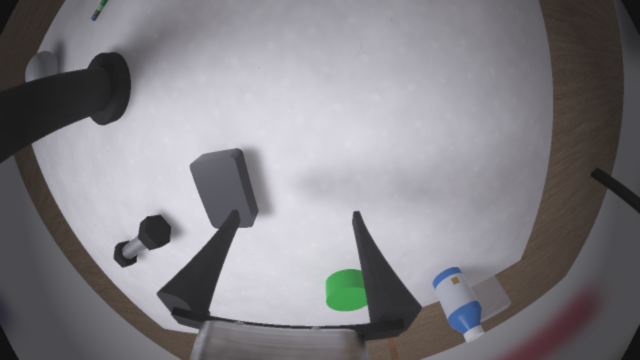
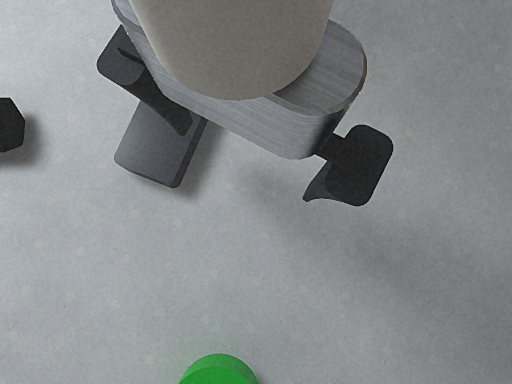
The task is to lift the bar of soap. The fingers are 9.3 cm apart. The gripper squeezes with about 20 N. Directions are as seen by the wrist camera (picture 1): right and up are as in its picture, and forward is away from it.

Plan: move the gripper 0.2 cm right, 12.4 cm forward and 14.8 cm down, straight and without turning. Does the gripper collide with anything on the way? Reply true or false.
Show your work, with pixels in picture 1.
Path of the gripper's tip: [294, 217] to [307, 297]
Height above the table: 5.8 cm to 1.3 cm
After 13.2 cm, a finger hits the cylinder at [344, 288].
Answer: true

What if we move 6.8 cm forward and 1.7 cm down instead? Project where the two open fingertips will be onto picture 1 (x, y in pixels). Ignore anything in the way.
[261, 221] and [343, 221]

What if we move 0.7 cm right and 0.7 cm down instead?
[247, 224] and [360, 225]

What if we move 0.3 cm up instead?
[239, 211] and [352, 212]
